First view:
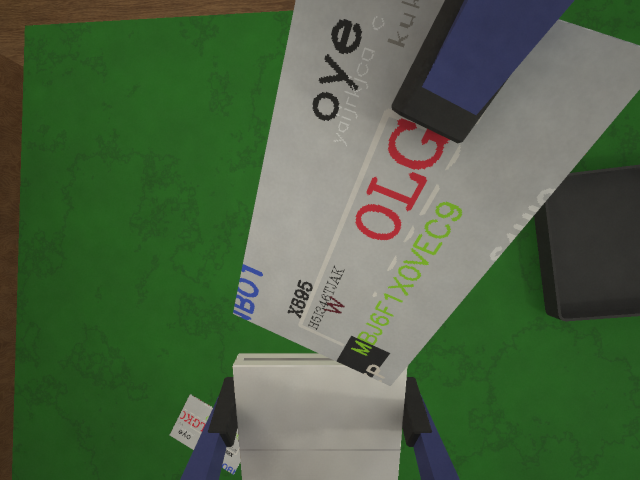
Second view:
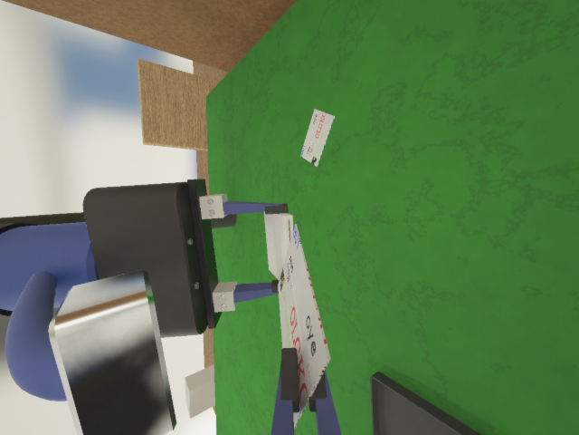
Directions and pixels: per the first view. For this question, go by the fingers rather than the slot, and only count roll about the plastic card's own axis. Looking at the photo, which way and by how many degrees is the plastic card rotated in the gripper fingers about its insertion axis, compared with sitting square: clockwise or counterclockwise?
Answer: clockwise, 16.5°
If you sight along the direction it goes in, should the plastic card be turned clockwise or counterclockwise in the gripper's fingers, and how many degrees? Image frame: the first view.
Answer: Counterclockwise, 16.5 degrees
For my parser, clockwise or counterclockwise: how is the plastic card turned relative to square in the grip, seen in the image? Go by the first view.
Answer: clockwise
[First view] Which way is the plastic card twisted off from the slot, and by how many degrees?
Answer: Clockwise, 12.3°
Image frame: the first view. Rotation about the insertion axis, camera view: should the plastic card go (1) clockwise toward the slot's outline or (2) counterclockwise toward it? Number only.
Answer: 2
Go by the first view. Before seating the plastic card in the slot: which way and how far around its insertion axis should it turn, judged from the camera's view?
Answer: counterclockwise 12.3°
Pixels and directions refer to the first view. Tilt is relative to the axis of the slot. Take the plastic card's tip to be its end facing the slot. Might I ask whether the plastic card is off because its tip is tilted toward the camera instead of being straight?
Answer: No
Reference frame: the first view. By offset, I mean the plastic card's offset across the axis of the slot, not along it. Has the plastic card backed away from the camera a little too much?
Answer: No
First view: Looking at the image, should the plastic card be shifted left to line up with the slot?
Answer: No
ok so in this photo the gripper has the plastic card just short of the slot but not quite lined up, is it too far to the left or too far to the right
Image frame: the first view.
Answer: too far to the left
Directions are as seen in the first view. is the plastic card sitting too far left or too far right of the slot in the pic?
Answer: too far left
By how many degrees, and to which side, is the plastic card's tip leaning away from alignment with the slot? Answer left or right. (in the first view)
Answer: 17.4 degrees, left
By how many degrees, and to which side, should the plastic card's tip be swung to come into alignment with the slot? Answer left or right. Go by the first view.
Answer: 17.4 degrees, right
